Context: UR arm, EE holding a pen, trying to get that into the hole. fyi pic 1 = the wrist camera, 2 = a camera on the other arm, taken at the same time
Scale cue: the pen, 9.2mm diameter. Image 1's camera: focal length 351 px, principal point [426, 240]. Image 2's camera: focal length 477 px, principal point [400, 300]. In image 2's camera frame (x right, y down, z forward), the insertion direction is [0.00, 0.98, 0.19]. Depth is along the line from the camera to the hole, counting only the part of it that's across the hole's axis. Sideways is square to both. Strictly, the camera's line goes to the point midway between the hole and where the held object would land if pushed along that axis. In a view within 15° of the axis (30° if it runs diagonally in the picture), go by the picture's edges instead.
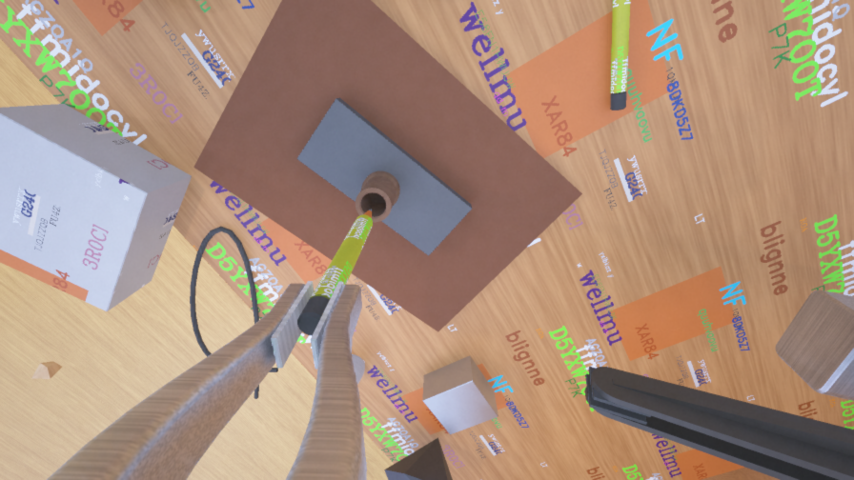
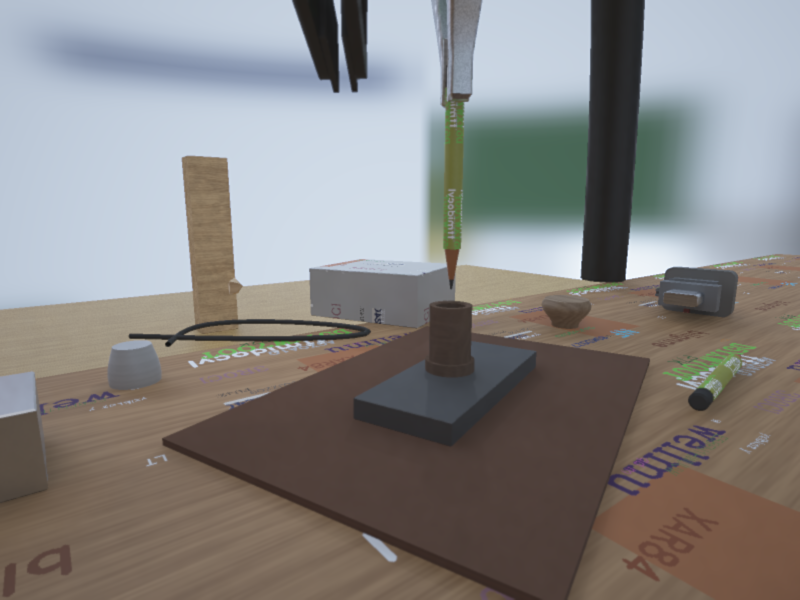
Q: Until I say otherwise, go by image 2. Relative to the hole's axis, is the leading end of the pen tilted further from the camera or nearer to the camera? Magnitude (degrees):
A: 0 deg

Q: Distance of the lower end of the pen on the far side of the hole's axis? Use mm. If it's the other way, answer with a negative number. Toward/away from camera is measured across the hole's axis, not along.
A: 0
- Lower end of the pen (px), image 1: [371, 209]
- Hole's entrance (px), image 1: [373, 205]
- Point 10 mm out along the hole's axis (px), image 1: [370, 210]
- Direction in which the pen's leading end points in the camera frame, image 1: [0.03, -0.41, 0.91]
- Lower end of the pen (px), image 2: [451, 289]
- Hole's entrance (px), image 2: [450, 304]
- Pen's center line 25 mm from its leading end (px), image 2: [452, 240]
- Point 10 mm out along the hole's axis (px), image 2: [451, 285]
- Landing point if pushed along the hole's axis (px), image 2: [450, 304]
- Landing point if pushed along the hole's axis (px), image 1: [373, 205]
